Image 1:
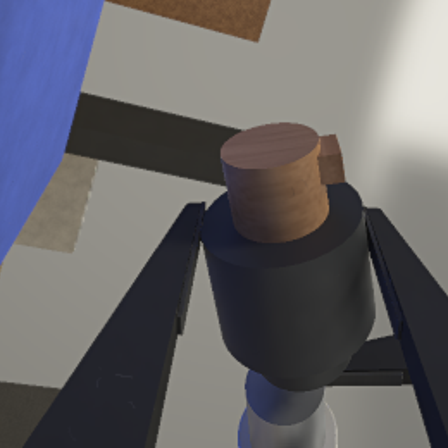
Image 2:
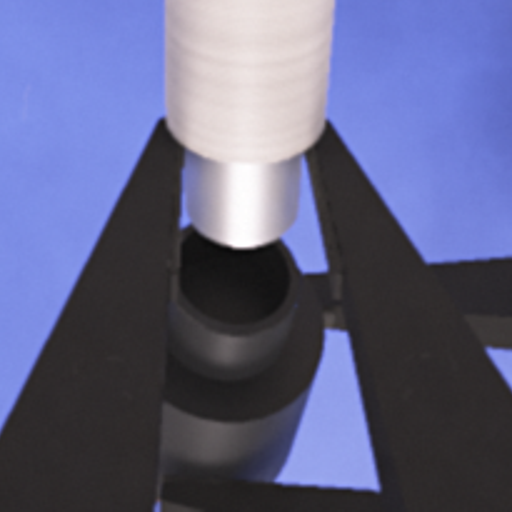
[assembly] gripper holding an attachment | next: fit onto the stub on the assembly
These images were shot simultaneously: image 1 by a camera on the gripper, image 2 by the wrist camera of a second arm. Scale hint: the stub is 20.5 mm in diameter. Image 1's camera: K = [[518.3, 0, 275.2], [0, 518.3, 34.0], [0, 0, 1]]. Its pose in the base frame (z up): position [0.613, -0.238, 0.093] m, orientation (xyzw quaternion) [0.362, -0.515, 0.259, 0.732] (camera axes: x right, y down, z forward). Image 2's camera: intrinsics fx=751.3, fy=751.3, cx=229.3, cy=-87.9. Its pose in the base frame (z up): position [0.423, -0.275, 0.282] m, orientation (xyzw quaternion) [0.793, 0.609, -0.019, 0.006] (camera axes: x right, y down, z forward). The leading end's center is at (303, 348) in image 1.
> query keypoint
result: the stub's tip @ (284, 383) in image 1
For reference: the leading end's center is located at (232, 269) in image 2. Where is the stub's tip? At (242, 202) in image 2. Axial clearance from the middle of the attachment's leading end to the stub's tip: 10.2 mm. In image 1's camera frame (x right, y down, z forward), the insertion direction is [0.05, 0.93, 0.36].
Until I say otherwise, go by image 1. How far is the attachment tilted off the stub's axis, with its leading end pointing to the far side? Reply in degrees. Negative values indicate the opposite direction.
-8
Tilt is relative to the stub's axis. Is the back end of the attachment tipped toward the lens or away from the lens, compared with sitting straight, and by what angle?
Away from the lens, 8°
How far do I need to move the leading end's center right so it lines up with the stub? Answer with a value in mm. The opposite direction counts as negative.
-5
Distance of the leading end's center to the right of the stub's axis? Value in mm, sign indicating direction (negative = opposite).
5
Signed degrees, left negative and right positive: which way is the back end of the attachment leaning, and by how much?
-6°
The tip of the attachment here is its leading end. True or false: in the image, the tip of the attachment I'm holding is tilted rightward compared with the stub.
True
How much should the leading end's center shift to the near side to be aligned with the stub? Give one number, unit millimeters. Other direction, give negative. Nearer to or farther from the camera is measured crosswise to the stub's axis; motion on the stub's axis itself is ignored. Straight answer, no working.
2
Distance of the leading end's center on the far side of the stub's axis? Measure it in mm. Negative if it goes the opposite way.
2
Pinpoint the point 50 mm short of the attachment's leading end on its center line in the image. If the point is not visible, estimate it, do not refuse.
(273, 170)
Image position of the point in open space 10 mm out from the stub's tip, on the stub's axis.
(283, 355)
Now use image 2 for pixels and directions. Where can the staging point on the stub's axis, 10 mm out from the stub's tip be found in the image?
(240, 245)
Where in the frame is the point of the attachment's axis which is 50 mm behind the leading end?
(194, 433)
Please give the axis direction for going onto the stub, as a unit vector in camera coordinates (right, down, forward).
[0.02, -0.94, -0.35]
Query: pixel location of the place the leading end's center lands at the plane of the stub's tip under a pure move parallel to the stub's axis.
(233, 224)
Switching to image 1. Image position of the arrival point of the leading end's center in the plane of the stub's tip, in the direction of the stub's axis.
(304, 375)
